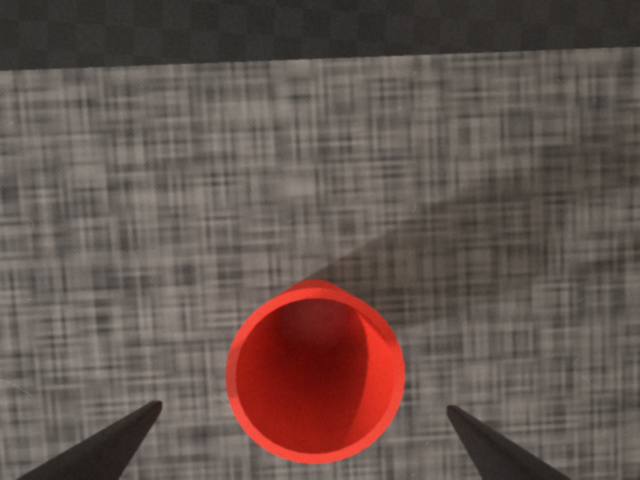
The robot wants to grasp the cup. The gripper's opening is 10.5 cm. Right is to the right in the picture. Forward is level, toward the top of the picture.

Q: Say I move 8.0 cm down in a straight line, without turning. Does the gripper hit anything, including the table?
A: Yes
